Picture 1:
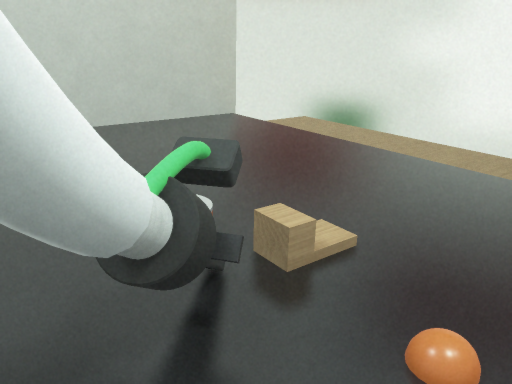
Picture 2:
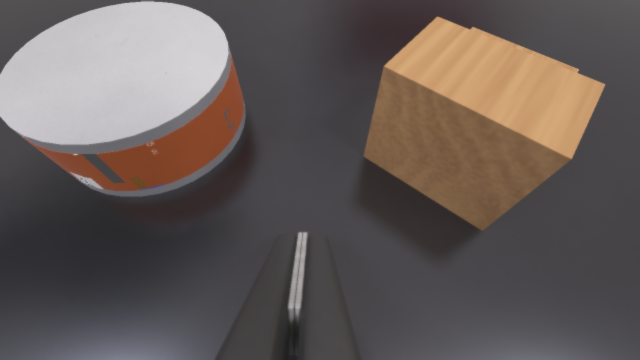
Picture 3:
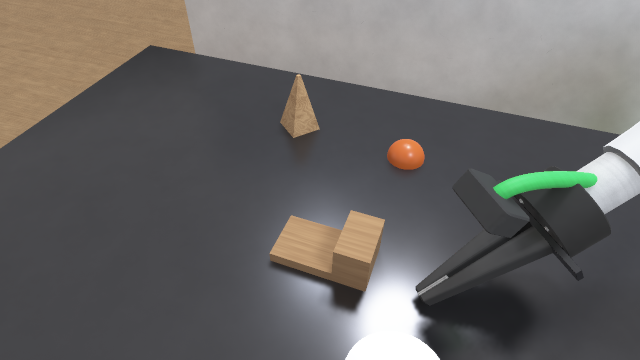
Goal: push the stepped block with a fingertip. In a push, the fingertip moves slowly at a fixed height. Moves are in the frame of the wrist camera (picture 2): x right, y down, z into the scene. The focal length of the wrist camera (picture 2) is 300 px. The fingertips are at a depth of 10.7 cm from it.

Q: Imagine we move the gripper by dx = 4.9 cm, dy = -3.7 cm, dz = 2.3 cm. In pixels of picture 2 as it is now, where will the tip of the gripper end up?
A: (418, 154)

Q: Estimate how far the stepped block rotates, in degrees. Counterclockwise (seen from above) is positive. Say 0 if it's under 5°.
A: 0
